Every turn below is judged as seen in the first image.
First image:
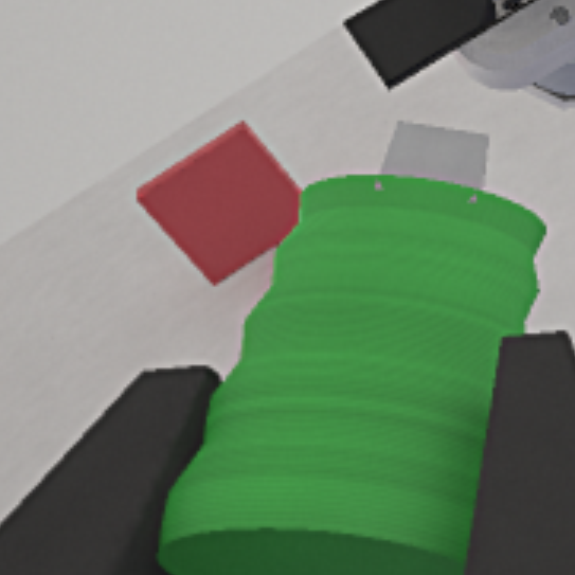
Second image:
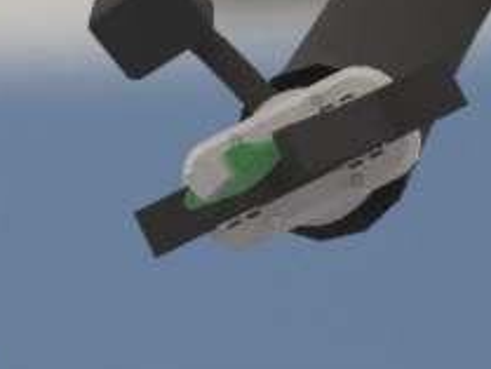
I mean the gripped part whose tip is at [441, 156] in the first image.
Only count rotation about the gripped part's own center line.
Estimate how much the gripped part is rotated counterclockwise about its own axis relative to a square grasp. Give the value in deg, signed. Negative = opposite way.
-15
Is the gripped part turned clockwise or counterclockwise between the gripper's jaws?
clockwise
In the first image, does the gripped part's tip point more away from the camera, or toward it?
away
